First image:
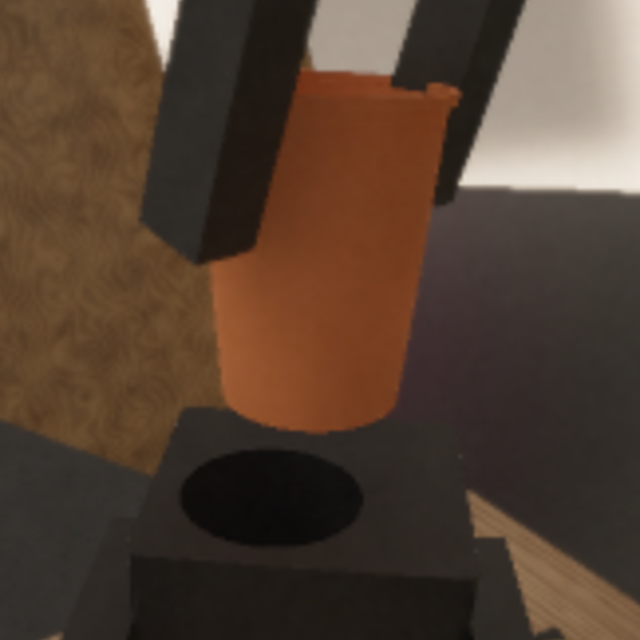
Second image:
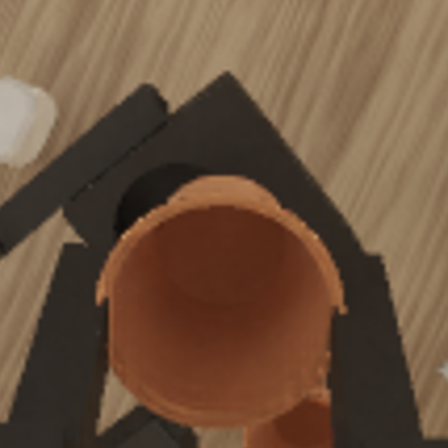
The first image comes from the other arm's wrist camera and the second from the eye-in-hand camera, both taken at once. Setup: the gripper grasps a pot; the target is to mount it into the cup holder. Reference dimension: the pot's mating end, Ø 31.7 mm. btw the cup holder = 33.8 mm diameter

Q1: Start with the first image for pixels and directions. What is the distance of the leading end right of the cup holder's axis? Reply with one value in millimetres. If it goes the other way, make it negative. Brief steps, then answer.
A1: Leading end at (309, 390), cup holder at (271, 494)
Gap along the axis ≈ 17.0 mm
Pushed straight in, it lands at (306, 470)
Its miss has a component of 33.8 px right
Scale that way ≈ 5.33 px/mm
Offset = 33.8 / 5.33 = 6.3 mm
Answer: 6.3
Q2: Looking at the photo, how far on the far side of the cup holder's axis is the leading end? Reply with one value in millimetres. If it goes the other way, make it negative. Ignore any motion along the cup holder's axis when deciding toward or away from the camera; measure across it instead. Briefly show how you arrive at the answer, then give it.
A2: The first image: leading end at (309, 390), cup holder at (271, 494)
The second image: leading end at (222, 241), cup holder at (180, 229)
Let g be the gap along the axis, d the offset away from the first image's camera, and s the offset to the right in the first image
s ≈ 6.3 mm
In the first image it looks 19.0 mm out along the axis: 0.84 g + 0.54 d - 0.01 s = 19.0
In the second image it looks 0.7 mm out along the axis: 0.23 g - 0.79 d + 0.56 s = 0.7
Solving: g = 17.2 mm, d = 8.6 mm
Answer: 8.6
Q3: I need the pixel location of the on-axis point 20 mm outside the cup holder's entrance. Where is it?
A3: (273, 395)
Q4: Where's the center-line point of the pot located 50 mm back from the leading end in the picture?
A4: (320, 115)
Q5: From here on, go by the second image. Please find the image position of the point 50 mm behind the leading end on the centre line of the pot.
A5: (220, 306)
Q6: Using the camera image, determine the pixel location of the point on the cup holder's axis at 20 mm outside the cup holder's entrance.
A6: (175, 249)
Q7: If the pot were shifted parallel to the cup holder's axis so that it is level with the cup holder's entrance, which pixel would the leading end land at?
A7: (222, 225)
